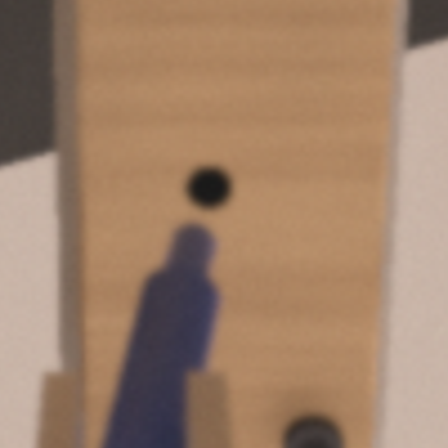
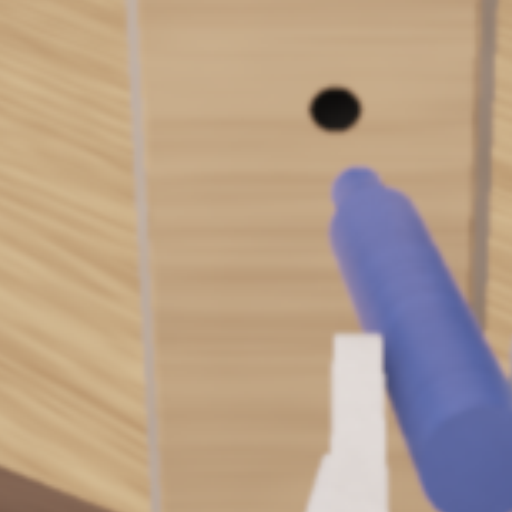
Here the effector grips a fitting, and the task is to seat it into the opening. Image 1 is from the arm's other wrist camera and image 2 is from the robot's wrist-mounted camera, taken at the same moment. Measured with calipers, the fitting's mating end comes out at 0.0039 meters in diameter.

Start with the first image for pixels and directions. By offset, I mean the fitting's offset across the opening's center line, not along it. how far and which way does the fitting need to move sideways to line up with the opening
1 mm right
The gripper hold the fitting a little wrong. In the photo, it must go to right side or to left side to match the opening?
Right side
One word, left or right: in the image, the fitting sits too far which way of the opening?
left
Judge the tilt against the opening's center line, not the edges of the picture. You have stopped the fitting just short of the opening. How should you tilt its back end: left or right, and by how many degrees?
Right, 10°
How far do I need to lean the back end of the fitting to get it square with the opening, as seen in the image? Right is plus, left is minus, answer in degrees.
10°
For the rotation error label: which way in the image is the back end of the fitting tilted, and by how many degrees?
Left, 10°
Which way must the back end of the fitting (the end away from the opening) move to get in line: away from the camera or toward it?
Toward it
